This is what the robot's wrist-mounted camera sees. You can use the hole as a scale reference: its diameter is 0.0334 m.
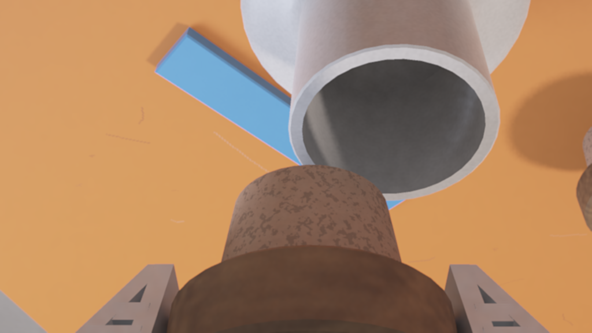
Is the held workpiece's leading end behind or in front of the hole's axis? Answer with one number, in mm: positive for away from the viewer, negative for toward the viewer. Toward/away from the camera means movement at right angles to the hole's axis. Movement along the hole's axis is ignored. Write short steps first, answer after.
Leading end at (310, 216), hole at (392, 133)
Gap along the axis ≈ 10.3 mm
Pushed straight in, it lands at (313, 177)
Its miss has a component of 42.9 px away from the viewer
Scale that way ≈ 3.68 px/mm
Offset = 42.9 / 3.68 = 11.7 mm
So: 11.7
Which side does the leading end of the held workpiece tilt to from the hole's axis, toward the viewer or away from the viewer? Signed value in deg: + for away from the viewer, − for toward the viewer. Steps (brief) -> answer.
Leading end at (310, 216)
20 mm back along its center line: (311, 312)
If it were straight, that would be at (305, 310)
The difference has a component of 2.1 px away from the viewer
At about 3.16 px/mm, that's 2.1 / 3.16 = 0.7 mm
Its tail end leans asin(0.7 / 20) = 2° that way, so its leading end points toward the viewer
So: -2
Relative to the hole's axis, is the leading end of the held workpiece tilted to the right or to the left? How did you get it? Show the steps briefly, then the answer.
Leading end at (310, 216)
20 mm back along its center line: (311, 312)
If it were straight, that would be at (305, 310)
The difference has a component of 5.3 px to the right
At about 6.01 px/mm, that's 5.3 / 6.01 = 0.9 mm
Its tail end leans asin(0.9 / 20) = 3° that way, so its leading end points to the left
So: Left
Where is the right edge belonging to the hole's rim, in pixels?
(484, 132)
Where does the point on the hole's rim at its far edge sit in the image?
(388, 193)
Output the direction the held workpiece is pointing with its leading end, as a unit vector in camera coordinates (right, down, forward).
[0.01, -0.74, 0.68]
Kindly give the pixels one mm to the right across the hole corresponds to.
5.5
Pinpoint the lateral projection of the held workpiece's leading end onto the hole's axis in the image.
(395, 174)
